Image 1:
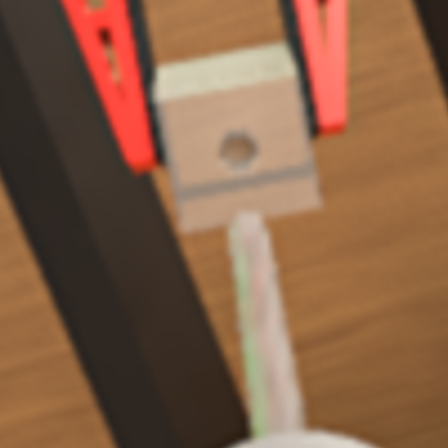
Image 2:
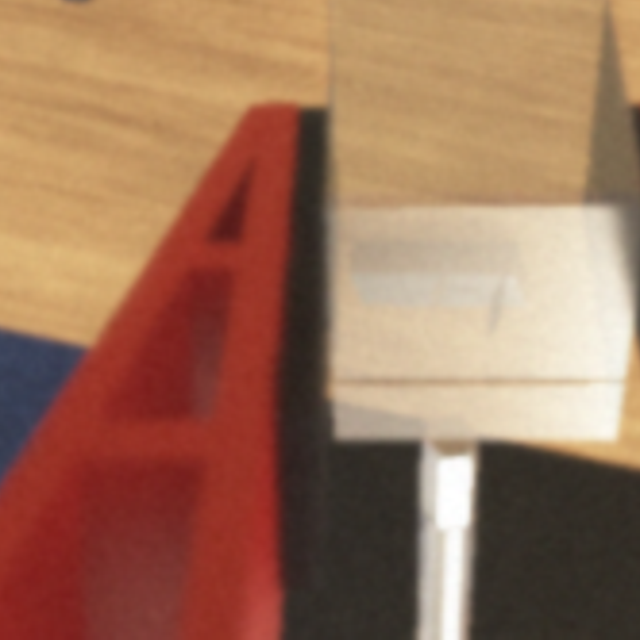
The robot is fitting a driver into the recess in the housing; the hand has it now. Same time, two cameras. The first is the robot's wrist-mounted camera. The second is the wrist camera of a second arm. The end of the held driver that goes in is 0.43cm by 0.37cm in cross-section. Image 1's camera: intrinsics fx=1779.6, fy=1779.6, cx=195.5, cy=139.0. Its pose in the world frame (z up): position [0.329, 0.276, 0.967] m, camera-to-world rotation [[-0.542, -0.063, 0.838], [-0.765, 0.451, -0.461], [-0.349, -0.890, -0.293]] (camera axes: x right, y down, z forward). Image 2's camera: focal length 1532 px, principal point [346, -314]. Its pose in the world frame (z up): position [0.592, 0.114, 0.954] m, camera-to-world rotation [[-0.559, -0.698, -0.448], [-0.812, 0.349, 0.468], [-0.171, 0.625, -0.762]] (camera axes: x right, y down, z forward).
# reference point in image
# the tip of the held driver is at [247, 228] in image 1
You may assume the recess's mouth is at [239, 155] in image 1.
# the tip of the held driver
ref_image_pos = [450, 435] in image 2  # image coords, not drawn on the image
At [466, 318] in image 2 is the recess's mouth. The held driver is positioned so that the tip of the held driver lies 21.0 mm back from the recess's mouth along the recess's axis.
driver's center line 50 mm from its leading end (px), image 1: [272, 387]
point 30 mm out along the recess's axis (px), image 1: [249, 219]
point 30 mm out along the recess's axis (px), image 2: [456, 541]
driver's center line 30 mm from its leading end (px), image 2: [443, 620]
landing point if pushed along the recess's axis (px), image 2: [456, 273]
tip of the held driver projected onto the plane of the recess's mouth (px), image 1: [240, 183]
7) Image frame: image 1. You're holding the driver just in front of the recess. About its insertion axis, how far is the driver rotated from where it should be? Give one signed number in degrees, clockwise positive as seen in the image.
+9°
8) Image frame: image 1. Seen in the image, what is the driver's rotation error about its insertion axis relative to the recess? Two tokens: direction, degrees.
clockwise 9
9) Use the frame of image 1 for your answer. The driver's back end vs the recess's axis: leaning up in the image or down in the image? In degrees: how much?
0°
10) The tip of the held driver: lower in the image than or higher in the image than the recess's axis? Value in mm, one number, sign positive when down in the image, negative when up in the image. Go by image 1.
+3.6
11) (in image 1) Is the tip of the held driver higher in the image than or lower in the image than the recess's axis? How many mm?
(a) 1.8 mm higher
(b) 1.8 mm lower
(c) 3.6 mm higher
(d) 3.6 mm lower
d
